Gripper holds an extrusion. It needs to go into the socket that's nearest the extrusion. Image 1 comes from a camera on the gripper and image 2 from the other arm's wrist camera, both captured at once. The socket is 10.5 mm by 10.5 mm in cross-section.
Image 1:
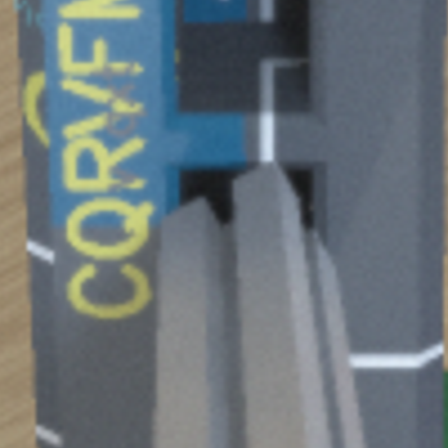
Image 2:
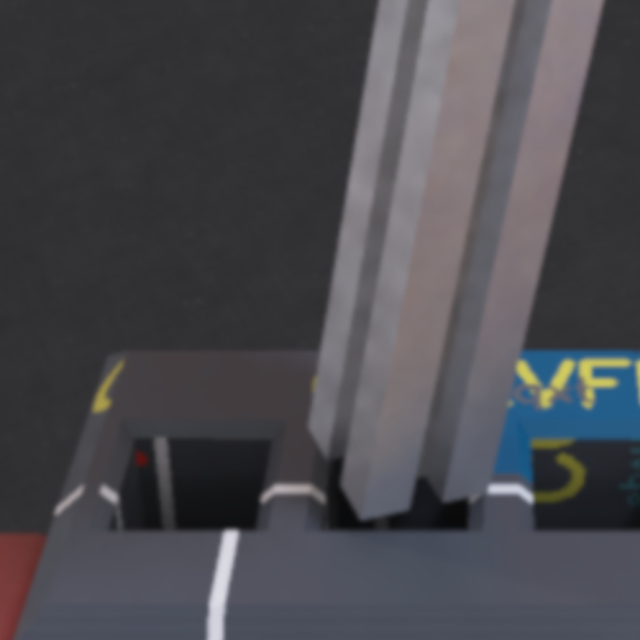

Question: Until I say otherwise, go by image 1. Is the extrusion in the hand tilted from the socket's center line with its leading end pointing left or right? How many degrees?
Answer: left, 1°
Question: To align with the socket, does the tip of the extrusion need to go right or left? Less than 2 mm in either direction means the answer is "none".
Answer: none
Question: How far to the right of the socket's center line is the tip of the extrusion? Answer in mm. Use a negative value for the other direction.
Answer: 0.2
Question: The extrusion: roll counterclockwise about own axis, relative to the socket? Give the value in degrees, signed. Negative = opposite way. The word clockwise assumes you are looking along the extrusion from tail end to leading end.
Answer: 27
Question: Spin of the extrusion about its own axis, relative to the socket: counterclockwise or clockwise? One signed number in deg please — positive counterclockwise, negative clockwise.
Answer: 27
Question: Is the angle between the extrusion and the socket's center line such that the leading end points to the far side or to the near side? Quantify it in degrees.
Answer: far side, 10°
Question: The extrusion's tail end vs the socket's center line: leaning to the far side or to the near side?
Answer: near side
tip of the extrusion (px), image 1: (248, 243)
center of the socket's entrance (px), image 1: (246, 234)
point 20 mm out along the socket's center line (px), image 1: (243, 358)
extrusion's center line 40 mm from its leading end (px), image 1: (260, 419)
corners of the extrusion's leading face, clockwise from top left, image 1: (161, 218), (275, 158), (335, 268), (221, 326)
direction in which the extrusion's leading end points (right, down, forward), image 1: [-0.04, -0.20, 0.98]
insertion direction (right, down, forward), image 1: [-0.01, -0.37, 0.93]
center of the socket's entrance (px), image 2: (398, 472)
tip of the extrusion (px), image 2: (397, 459)
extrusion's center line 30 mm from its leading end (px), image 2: (467, 106)
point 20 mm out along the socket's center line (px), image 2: (392, 240)
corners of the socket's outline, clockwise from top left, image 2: (332, 427), (470, 428), (468, 521), (320, 521)
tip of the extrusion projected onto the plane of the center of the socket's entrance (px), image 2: (397, 474)
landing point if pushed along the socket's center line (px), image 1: (248, 235)
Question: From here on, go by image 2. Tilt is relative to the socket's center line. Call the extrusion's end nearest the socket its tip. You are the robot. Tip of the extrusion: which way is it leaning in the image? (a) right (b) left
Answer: b
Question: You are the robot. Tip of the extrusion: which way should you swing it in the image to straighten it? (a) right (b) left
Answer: a
